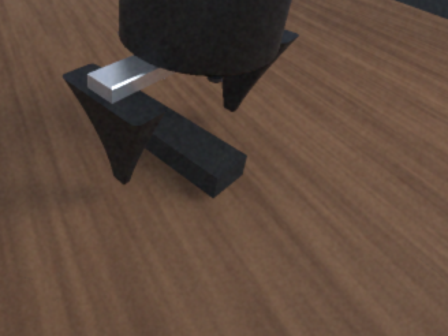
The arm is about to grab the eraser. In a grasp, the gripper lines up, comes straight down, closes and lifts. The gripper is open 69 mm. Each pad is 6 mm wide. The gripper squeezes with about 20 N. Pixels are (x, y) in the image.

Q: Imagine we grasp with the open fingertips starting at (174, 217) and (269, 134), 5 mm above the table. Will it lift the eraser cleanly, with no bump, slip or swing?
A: Yes.
